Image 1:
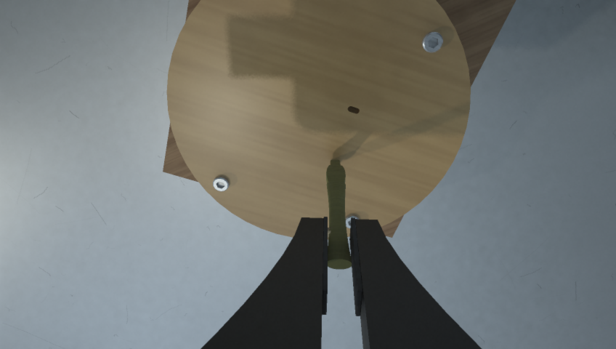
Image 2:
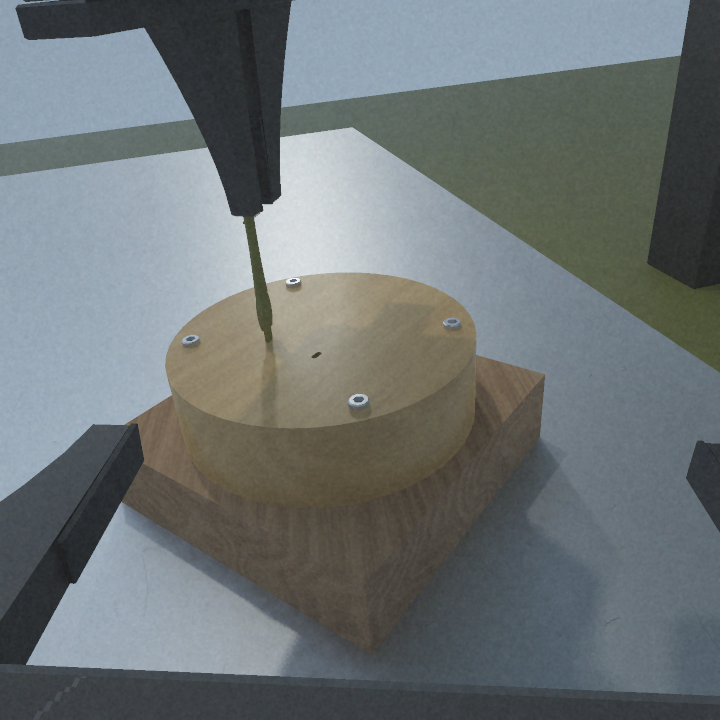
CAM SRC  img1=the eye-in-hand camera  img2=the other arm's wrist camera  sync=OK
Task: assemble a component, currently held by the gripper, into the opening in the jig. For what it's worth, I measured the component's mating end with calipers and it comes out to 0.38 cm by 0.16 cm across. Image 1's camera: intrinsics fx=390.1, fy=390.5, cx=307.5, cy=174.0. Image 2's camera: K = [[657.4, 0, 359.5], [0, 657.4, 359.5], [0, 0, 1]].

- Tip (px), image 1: (335, 161)
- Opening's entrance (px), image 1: (353, 109)
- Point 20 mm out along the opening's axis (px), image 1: (357, 131)
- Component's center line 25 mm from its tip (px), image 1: (336, 196)
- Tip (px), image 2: (269, 340)
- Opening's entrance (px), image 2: (316, 355)
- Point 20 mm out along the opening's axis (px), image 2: (309, 300)
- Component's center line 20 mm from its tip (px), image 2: (260, 287)
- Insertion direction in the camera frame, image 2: [0.07, 0.85, 0.52]
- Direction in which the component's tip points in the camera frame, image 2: [0.07, 0.85, 0.52]
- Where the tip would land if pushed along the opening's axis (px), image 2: (269, 340)
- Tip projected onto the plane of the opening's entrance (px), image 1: (335, 161)

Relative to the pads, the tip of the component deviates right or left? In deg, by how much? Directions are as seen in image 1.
0 degrees

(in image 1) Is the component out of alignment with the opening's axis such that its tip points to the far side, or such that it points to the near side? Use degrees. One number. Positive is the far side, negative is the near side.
0

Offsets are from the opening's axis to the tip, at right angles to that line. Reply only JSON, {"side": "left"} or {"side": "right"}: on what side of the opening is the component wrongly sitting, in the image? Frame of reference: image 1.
{"side": "left"}

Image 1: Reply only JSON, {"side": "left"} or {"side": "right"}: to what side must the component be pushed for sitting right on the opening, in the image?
{"side": "right"}

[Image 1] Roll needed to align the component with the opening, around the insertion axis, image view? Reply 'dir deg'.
cw 17

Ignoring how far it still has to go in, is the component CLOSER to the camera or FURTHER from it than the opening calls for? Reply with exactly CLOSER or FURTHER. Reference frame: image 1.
FURTHER

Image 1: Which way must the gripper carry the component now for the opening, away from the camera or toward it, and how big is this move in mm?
Toward the camera, 19 mm.
